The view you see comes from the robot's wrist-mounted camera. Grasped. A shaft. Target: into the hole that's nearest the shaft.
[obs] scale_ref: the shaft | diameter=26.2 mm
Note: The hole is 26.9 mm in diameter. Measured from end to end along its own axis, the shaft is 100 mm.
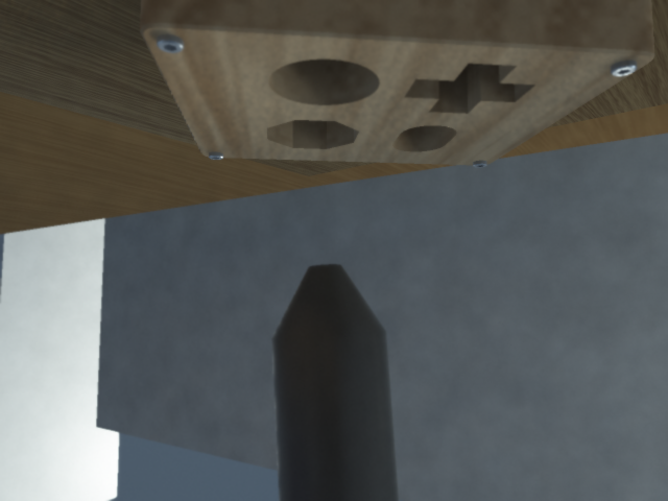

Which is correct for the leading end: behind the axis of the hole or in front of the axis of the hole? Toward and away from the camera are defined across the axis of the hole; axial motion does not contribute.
in front
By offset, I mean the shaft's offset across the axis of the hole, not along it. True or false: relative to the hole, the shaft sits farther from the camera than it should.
False
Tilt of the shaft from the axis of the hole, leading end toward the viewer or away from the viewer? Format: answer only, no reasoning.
away
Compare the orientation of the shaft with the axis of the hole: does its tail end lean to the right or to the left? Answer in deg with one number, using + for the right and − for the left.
+4
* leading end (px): x=325, y=266
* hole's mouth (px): x=324, y=84
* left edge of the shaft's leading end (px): x=308, y=267
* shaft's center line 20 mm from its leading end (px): x=330, y=353
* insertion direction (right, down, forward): [0.00, -1.00, 0.10]
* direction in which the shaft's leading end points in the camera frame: [-0.06, -0.99, 0.13]
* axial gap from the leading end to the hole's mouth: 44.3 mm
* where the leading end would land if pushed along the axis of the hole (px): x=325, y=82
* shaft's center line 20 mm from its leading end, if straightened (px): x=324, y=353
